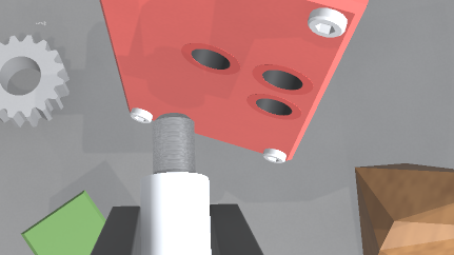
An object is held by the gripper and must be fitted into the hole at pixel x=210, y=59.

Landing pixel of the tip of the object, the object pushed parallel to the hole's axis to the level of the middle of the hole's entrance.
(198, 44)
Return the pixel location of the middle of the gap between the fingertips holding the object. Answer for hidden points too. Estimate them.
(175, 228)
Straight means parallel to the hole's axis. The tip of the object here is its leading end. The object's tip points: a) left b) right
a
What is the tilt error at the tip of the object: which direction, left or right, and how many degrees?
Left, 19°
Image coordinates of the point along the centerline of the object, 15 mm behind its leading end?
(174, 184)
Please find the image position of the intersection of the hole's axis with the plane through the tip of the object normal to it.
(186, 130)
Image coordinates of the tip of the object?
(173, 117)
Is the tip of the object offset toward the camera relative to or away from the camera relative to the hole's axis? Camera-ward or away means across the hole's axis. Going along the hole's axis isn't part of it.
Toward
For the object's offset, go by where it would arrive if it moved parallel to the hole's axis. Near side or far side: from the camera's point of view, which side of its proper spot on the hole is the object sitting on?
Near side
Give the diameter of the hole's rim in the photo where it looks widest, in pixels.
41
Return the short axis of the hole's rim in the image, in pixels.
17
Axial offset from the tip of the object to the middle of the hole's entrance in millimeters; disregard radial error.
18 mm
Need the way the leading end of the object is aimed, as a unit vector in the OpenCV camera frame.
[-0.02, -0.98, 0.19]
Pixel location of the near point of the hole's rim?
(213, 51)
